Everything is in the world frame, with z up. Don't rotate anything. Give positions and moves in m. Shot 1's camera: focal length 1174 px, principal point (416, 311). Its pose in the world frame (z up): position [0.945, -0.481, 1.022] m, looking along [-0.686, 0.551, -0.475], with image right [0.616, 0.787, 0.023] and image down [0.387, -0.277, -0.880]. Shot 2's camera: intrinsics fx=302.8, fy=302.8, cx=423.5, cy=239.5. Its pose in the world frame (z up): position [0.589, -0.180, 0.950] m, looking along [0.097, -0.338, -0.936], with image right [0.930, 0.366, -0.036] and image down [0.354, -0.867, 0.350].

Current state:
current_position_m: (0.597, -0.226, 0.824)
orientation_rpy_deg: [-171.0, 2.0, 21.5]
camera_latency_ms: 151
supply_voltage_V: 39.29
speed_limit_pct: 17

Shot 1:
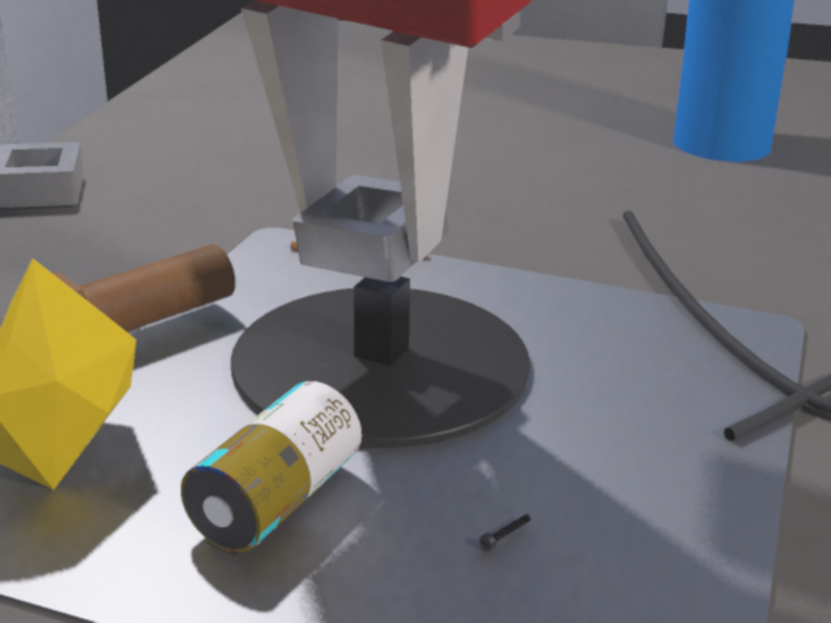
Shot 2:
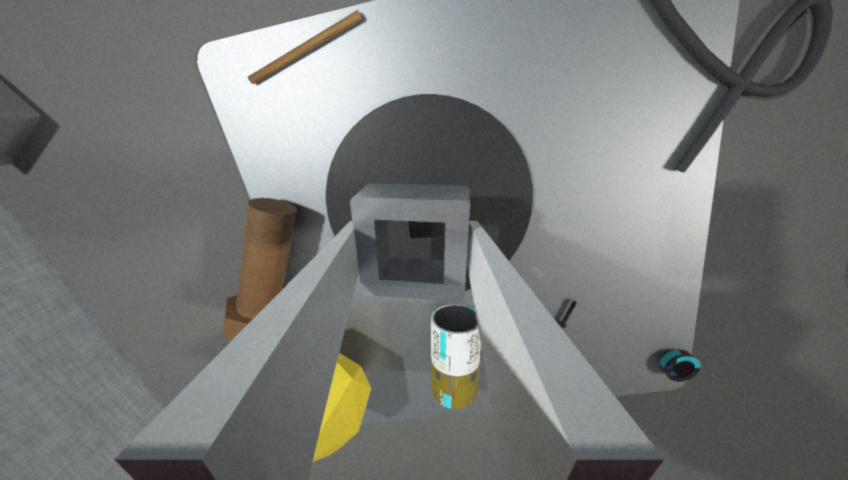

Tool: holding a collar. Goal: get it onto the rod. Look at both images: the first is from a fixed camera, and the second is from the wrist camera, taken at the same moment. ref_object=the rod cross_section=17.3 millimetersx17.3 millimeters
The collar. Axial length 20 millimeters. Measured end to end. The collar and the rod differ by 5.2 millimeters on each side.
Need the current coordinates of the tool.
(0.597, -0.226, 0.824)
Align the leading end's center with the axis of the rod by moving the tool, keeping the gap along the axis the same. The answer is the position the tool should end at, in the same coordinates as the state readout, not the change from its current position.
(0.600, -0.224, 0.824)
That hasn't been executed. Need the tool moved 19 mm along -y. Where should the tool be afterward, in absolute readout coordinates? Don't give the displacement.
(0.597, -0.245, 0.824)
